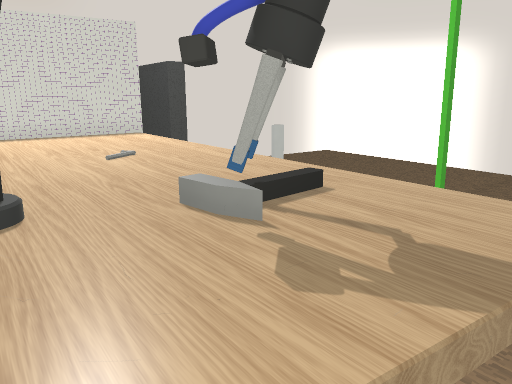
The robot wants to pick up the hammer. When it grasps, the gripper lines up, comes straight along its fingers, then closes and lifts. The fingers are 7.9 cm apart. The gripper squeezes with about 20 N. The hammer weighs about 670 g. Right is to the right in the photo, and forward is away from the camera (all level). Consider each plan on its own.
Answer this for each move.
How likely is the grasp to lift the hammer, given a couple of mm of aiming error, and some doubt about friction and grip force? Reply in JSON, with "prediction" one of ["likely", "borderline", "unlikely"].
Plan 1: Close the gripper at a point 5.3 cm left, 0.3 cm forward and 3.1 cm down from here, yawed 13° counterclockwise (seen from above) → {"prediction": "unlikely"}
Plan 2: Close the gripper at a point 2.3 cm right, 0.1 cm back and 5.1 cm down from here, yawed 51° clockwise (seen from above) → {"prediction": "unlikely"}
